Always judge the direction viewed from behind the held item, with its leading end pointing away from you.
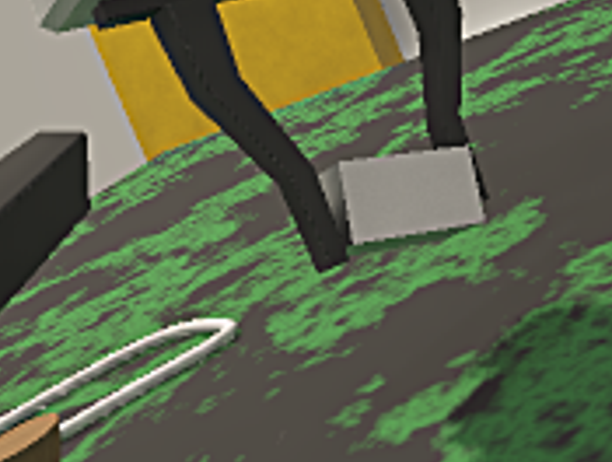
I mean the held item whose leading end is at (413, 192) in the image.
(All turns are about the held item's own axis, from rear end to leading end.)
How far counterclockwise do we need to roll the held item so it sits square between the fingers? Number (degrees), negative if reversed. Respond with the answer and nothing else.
-12.6

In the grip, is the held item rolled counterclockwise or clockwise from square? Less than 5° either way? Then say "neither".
counterclockwise
